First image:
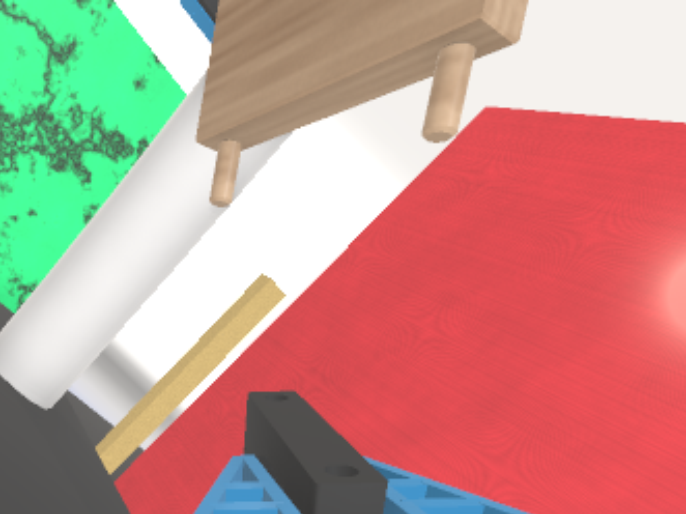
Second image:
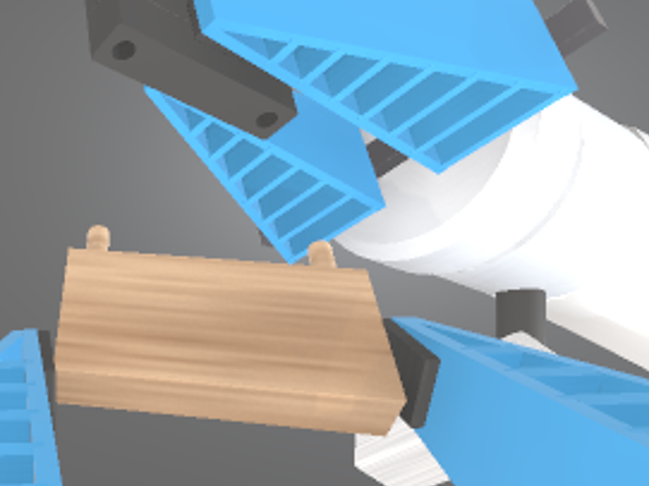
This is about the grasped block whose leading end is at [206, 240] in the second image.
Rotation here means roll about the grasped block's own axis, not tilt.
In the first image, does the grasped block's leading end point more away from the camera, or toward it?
toward
